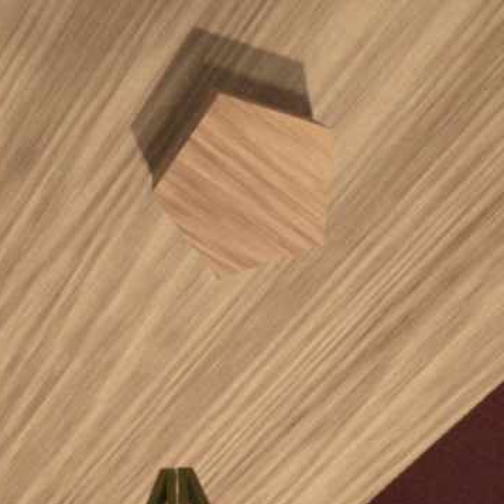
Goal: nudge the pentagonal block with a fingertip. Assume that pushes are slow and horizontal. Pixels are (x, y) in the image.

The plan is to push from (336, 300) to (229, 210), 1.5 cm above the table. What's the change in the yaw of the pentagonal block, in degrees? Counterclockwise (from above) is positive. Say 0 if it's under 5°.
-23
